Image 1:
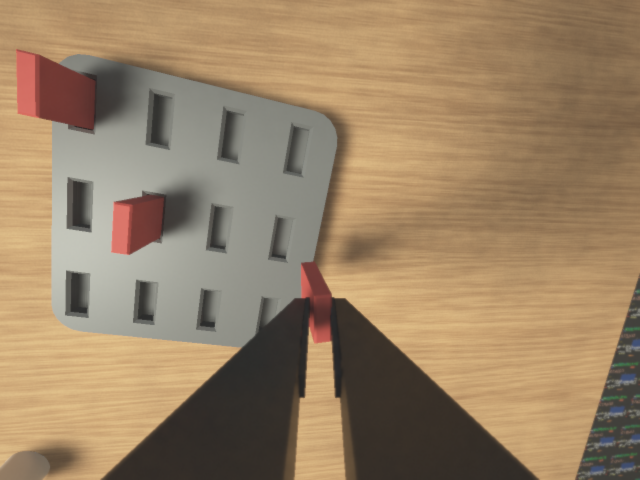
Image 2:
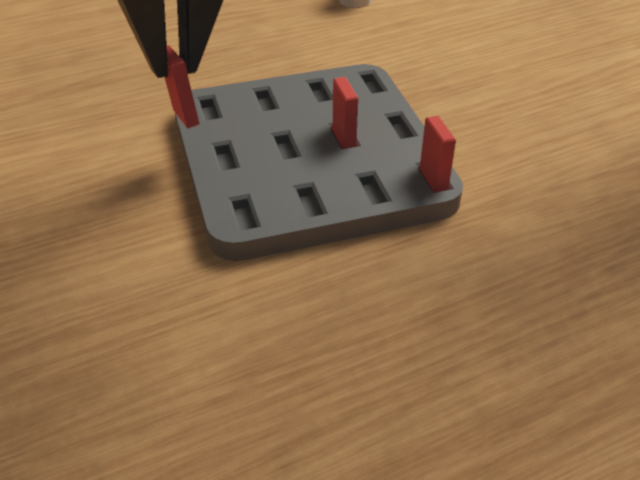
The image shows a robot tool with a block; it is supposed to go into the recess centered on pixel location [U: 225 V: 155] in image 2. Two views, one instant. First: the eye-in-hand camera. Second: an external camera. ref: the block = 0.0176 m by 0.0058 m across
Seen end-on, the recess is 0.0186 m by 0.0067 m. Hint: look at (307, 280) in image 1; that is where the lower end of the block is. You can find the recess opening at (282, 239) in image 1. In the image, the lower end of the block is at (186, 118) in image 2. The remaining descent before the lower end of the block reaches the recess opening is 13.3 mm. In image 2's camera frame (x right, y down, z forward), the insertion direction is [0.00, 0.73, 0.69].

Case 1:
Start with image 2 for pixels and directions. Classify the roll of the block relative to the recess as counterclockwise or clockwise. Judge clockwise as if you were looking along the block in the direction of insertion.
counterclockwise
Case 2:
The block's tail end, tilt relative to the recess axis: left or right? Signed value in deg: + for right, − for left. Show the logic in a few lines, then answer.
Tip at (186, 118)
30 mm back along its center line: (170, 55)
If it were straight, that would be at (177, 55)
The difference has a component of 6.9 px left
At about 2.51 px/mm, that's 6.9 / 2.51 = 2.7 mm
Its tail end leans asin(2.7 / 30) = 5° that way, so its tip points right
Final answer: -5
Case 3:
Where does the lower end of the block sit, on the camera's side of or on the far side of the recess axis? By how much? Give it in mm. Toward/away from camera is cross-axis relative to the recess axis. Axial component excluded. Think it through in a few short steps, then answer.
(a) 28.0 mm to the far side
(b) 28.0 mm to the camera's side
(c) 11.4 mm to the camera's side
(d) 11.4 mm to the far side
Image 2: tip at (186, 118), recess at (225, 155)
Image 1: tip at (307, 280), recess at (282, 239)
Let g be the gap along the axis, d the offset away from image 2's camera, and s the offset to the right in image 2
s ≈ -14.4 mm
In image 2 it looks 17.3 mm out along the axis: 0.8 g + 0.59 d + 0.02 s = 17.3
In image 1 it looks 17.6 mm out along the axis: 0.23 g + 0.94 d - 0.26 s = 17.6
Solving: g = 13.6 mm, d = 11.4 mm
Final answer: d
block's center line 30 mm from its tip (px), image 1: (323, 319)
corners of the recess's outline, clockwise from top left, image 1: (278, 217), (293, 220), (285, 259), (271, 257)
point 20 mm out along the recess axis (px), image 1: (282, 251)
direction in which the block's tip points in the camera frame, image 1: [-0.20, -0.29, 0.94]
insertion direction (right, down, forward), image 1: [-0.13, -0.24, 0.96]
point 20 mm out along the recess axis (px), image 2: (220, 116)
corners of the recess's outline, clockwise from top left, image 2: (213, 144), (228, 141), (237, 166), (221, 169)
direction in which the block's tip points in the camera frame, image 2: [0.09, 0.73, 0.68]
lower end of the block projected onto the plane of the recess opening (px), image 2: (190, 143)
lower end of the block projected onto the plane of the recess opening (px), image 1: (305, 270)
